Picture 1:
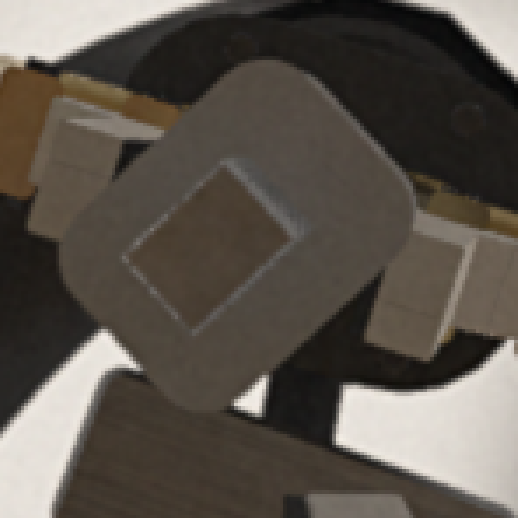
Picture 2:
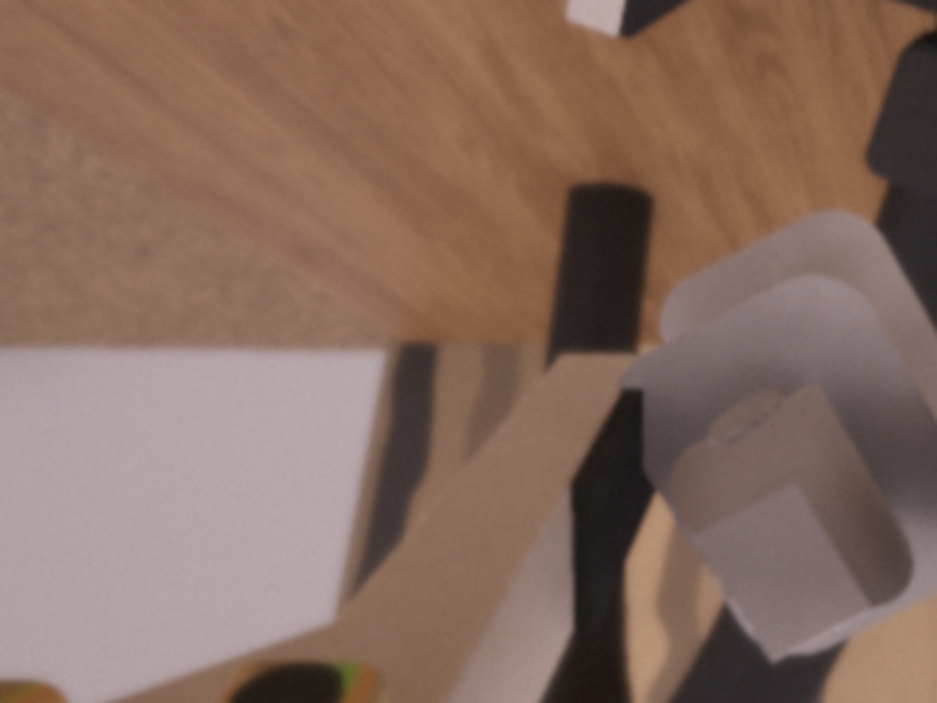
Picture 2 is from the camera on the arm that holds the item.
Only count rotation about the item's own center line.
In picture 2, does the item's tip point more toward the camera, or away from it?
Away
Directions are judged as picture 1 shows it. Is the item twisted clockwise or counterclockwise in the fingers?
Clockwise
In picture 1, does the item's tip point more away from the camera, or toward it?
Toward
